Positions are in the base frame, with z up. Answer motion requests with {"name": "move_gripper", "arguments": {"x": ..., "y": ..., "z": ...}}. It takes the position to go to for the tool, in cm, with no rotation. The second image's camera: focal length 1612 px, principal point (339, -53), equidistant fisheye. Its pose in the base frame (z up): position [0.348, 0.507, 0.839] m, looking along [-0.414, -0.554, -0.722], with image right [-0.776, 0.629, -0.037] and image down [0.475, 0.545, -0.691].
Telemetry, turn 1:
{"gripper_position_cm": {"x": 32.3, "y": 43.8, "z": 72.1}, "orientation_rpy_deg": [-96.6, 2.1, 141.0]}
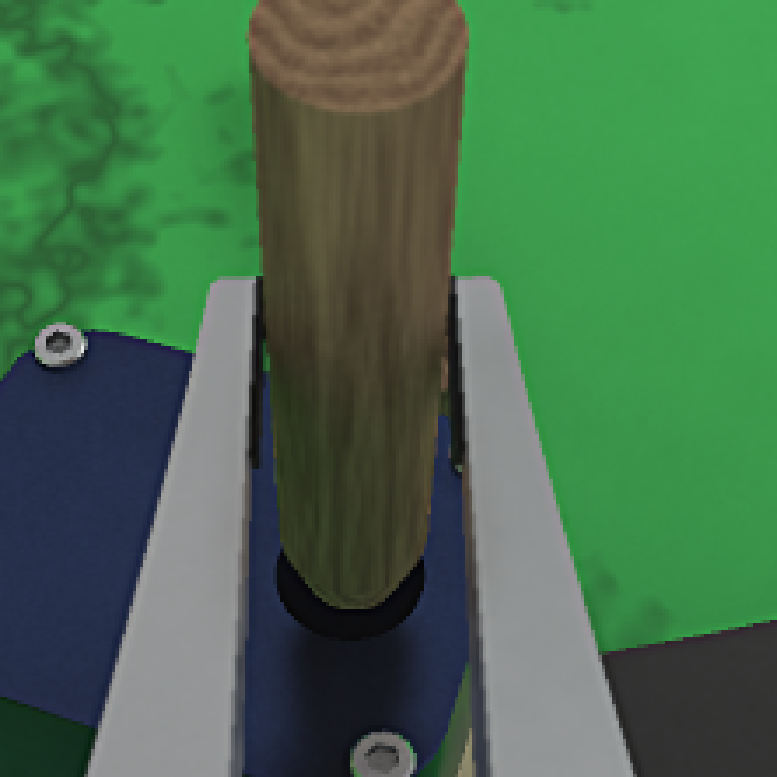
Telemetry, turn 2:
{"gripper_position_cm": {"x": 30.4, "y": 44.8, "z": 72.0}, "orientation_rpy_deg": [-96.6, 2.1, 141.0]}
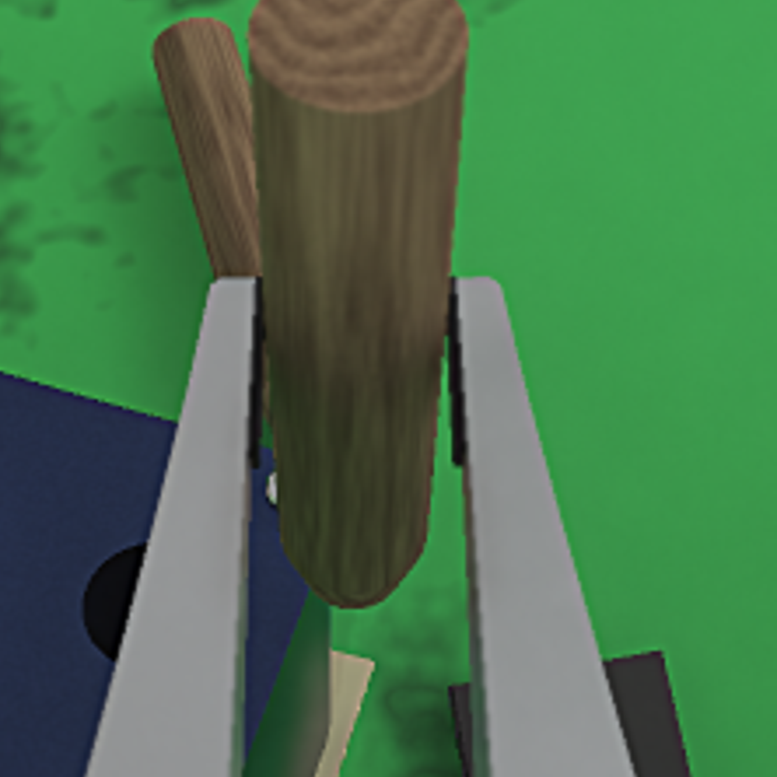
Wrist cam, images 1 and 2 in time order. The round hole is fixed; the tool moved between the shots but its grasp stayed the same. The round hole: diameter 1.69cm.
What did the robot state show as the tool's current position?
{"x": 30.4, "y": 44.8, "z": 72.0}
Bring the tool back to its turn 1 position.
{"name": "move_gripper", "arguments": {"x": 32.3, "y": 43.8, "z": 72.1}}
